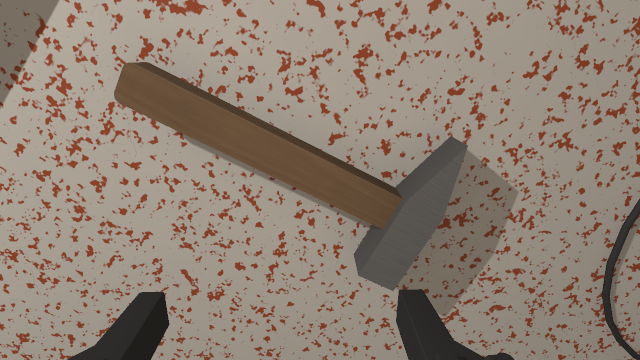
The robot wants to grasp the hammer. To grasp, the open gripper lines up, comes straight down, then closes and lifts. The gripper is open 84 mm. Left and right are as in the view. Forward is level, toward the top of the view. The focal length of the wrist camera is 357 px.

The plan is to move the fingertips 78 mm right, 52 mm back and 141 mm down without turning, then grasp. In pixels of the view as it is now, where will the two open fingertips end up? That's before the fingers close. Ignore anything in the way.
[343, 242] and [448, 242]

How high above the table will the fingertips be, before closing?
14 mm

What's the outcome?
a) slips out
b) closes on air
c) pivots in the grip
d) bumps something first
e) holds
c

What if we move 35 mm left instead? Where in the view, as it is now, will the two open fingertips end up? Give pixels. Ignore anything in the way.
[68, 310] and [302, 308]
